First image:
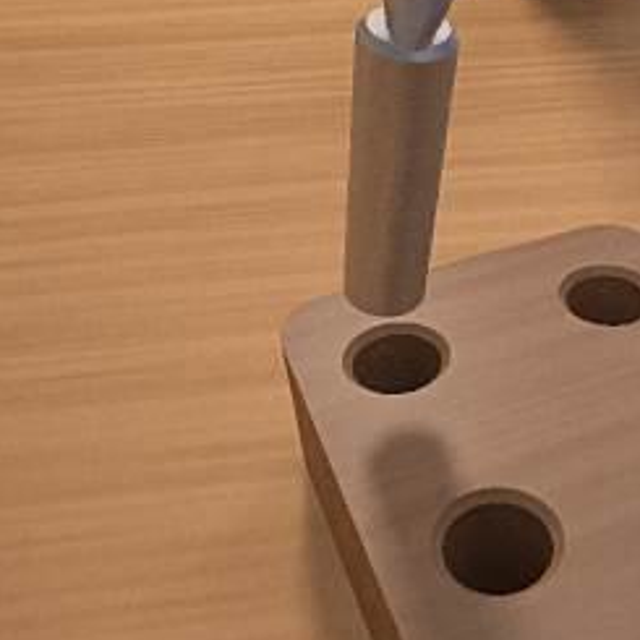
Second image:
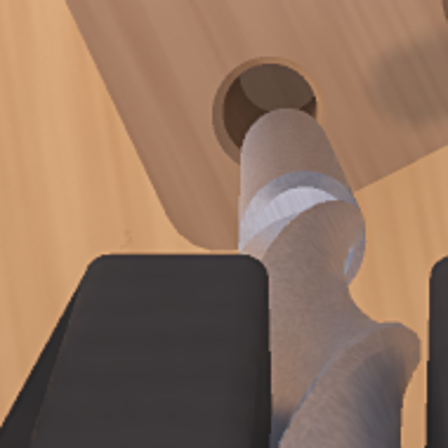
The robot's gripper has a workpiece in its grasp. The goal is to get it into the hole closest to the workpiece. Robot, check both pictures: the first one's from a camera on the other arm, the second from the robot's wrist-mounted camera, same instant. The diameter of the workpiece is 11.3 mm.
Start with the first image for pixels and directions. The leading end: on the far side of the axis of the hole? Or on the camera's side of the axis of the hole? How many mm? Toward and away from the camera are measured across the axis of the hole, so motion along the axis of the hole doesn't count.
3 mm to the camera's side
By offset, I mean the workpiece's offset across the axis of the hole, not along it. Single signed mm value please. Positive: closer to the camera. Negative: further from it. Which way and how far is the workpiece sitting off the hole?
3
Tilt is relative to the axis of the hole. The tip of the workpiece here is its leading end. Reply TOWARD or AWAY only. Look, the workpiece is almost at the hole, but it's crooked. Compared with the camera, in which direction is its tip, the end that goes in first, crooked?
AWAY
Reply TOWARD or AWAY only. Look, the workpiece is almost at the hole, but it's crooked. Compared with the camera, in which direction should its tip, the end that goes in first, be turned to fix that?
TOWARD
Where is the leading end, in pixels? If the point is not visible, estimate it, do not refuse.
(383, 293)
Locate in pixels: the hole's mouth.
(396, 356)
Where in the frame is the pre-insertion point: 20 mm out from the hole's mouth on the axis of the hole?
(386, 248)
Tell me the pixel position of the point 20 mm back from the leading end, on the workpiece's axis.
(394, 178)
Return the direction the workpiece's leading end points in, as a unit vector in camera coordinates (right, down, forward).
[-0.15, 0.71, 0.69]
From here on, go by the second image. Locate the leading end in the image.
(285, 153)
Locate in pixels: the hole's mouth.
(269, 114)
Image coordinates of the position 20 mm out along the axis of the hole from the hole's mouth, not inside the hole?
(256, 166)
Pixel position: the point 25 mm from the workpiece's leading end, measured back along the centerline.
(294, 200)
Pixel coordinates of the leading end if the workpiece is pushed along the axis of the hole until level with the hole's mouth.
(292, 116)
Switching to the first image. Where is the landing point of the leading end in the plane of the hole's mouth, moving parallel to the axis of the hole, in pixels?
(391, 371)
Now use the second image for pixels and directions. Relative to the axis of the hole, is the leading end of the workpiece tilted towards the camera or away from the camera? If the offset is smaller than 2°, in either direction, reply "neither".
away
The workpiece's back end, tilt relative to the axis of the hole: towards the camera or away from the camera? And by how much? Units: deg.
10° towards
